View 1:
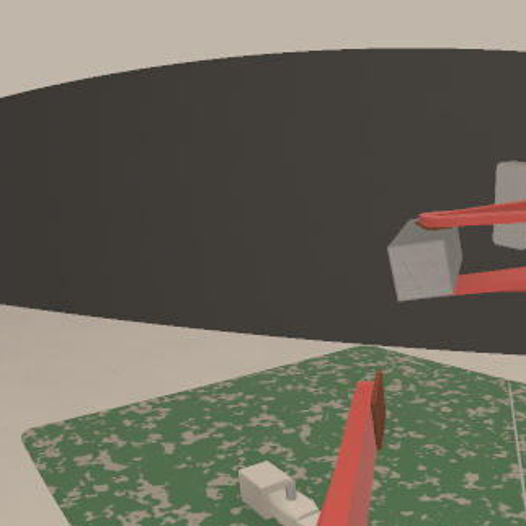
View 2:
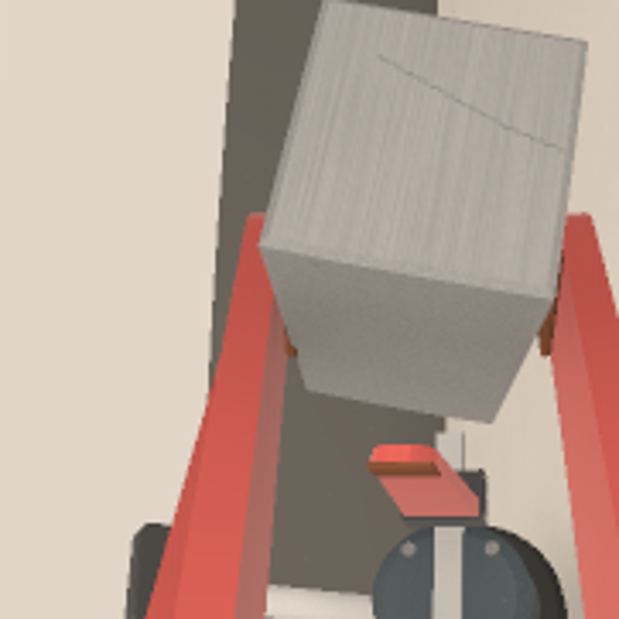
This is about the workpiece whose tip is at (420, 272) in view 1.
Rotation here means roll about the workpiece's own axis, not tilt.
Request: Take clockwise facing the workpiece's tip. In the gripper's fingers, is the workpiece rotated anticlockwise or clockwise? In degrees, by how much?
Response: 11.1° anticlockwise
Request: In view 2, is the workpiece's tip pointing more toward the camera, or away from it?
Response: away
